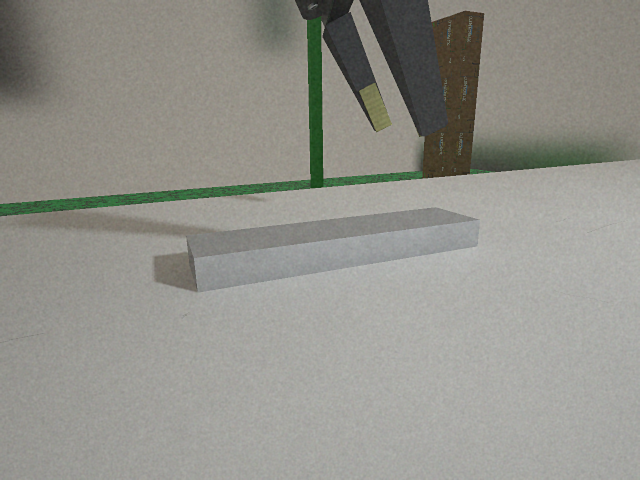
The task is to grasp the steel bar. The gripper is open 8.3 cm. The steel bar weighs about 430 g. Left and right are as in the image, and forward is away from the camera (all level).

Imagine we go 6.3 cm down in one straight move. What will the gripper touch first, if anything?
The table
